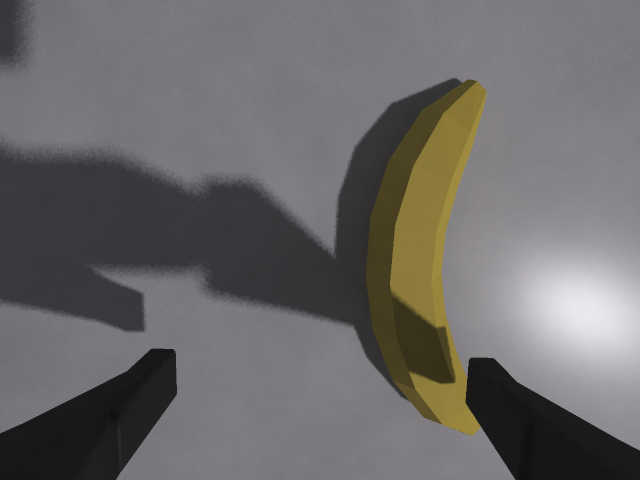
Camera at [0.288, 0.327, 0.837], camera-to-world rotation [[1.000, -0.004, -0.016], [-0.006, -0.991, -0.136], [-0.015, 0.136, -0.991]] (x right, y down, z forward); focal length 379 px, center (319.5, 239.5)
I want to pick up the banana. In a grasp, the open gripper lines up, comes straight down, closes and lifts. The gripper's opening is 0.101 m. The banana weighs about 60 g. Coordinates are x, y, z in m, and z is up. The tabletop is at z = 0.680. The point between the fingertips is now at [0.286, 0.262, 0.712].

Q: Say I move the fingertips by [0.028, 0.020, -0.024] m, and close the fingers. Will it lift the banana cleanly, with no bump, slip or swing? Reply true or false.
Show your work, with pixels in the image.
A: Open fingertips: [266, 296] and [517, 302]
Their height above the table: 0.008 m
Way in: clear.
The fingers overlap it by 0.017 m from their tips.
Width at the pads: 0.030 m
Once gripped, the pads press on it head-on.
Weight: about 60 g
Center of mass: [421, 273], 0.014 m horizontally from the middle of where it's gripped
The pads can hold that.
Answer: true

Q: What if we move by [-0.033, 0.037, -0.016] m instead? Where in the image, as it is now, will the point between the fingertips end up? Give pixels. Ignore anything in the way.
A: [232, 265]
